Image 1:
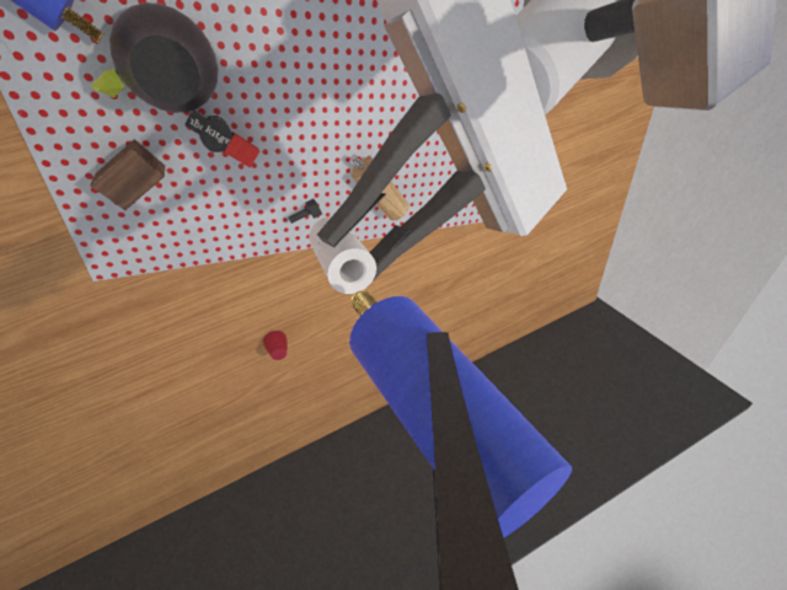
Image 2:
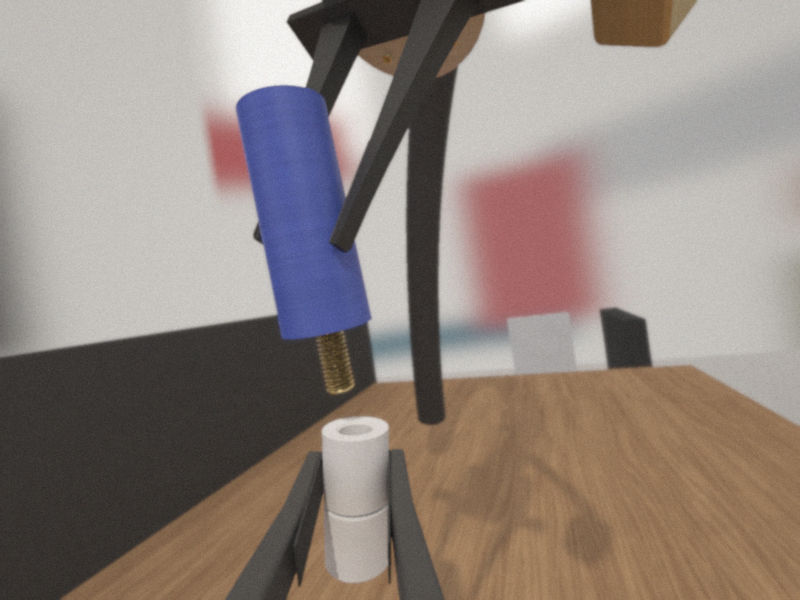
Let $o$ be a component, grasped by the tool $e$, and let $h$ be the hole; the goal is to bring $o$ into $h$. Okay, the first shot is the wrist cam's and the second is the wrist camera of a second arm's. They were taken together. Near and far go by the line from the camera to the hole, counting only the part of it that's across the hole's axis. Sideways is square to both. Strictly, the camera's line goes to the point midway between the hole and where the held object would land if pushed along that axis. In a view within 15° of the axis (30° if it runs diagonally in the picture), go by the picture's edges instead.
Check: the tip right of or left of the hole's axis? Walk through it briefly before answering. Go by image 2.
Tip at [340, 388], hole at [355, 427]
Gap along the axis ≈ 12.6 mm
Pushed straight in, it lands at [341, 424]
Its miss has a component of 13.8 px left
Scale that way ≈ 2.92 px/mm
Offset = 13.8 / 2.92 = 4.7 mm
=> left

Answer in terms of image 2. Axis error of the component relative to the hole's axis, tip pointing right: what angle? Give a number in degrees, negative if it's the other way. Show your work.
Tip at [340, 388]
50 mm back along its center line: [311, 247]
If it were straight, that would be at [337, 246]
The difference has a component of 26.1 px left
At about 2.96 px/mm, that's 26.1 / 2.96 = 8.8 mm
Its rear end leans asin(8.8 / 50) = 10° that way, so its tip points right
=> 10

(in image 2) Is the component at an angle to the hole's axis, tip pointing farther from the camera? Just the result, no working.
yes

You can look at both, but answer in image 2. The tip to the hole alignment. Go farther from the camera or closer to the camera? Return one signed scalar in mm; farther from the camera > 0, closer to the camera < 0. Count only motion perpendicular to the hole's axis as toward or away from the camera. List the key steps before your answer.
Image 2: tip at [340, 388], hole at [355, 427]
Image 1: tip at [360, 298], hole at [352, 272]
Let g be the gap along the axis, d the offset away from image 2's camera, and s the offset to the right in image 2
s ≈ -4.7 mm
In image 2 it looks 13.4 mm out along the axis: 0.94 g + 0.35 d + 0.01 s = 13.4
In image 1 it looks -3.2 mm across the axis (right is positive): -0.96 d - 0.28 s = -3.2
Solving: g = 12.6 mm, d = 4.7 mm
=> -4.7
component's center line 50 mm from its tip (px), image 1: [426, 378]
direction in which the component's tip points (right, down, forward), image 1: [-0.49, -0.53, 0.69]
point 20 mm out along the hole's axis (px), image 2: [354, 369]
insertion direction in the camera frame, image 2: [0.02, 1.00, 0.01]
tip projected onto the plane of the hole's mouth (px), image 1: [352, 285]
